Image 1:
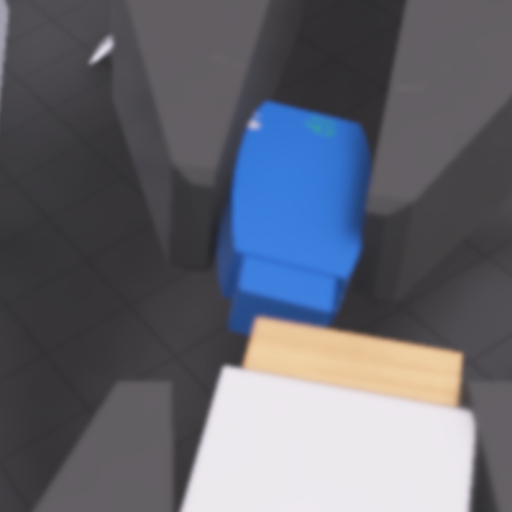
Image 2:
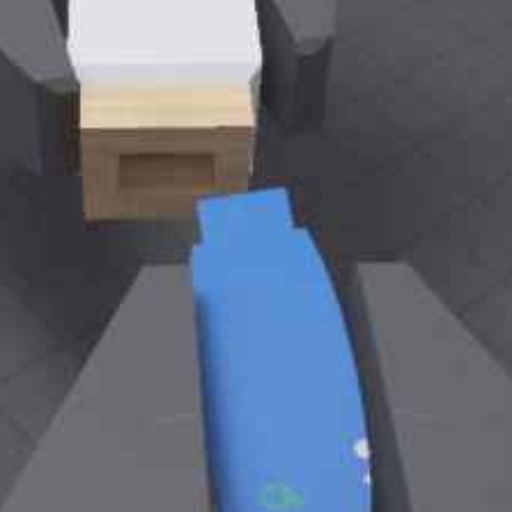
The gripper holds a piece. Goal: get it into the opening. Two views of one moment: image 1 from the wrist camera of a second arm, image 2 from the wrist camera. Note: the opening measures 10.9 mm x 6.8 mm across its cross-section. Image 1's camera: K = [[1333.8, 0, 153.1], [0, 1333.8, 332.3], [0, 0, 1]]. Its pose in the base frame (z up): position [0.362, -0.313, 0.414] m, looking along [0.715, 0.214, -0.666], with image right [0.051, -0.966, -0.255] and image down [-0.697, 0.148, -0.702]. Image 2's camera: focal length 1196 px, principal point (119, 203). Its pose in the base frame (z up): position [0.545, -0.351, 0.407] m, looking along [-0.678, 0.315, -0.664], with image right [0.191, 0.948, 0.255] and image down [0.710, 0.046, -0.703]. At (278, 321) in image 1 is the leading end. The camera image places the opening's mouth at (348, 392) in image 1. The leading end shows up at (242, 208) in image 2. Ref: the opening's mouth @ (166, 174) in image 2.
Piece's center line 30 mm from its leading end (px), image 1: (300, 171)
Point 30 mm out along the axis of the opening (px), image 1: (382, 207)
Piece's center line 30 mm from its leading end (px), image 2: (287, 462)
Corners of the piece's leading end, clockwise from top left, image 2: (199, 200), (282, 187), (284, 215), (203, 227)
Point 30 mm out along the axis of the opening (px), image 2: (176, 397)
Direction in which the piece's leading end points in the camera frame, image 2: [-0.08, -0.80, 0.60]
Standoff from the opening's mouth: 7 mm
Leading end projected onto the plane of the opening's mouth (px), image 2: (237, 164)
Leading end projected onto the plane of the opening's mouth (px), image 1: (267, 366)
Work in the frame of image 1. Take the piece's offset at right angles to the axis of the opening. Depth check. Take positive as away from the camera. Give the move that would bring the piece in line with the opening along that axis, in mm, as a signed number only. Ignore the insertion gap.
+1
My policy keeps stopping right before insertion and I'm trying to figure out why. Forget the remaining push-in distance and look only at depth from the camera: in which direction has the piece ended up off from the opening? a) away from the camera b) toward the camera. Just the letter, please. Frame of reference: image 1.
b
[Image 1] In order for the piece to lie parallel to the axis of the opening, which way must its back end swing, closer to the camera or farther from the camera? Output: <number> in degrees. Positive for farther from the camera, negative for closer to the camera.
-6
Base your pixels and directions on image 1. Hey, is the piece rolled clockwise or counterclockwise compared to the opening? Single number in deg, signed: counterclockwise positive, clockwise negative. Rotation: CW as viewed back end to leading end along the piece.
8
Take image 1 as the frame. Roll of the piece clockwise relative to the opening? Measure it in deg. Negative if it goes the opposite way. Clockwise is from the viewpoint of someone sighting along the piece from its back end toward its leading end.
-8
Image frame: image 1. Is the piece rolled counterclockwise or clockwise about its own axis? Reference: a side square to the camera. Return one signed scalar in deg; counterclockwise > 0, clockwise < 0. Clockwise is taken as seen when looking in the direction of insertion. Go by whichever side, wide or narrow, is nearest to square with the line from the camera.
7
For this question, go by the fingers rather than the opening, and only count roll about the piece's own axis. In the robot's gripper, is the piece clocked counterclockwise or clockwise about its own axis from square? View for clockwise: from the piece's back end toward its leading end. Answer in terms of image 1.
Counterclockwise
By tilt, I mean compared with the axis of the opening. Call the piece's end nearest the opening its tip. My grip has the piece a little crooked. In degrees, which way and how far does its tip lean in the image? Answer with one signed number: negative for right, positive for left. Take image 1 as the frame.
-4°
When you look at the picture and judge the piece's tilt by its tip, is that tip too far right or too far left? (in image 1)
The tip is too far right.
